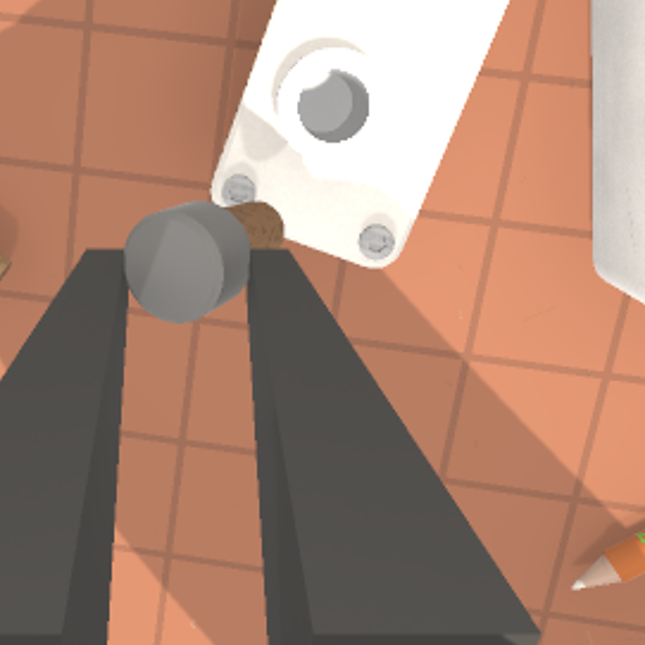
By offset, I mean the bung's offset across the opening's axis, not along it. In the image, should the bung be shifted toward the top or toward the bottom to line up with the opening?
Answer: Toward the top
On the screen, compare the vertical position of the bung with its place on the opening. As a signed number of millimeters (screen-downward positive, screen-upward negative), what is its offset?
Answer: +21.5 mm
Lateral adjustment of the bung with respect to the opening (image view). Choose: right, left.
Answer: Right
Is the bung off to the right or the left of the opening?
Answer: It's off to the left.
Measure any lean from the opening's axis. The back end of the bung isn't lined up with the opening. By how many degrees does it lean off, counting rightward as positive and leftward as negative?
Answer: -22°
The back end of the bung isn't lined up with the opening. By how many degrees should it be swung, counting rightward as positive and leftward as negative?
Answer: +22°
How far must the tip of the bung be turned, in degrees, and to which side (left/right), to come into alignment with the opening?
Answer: 22 degrees, left
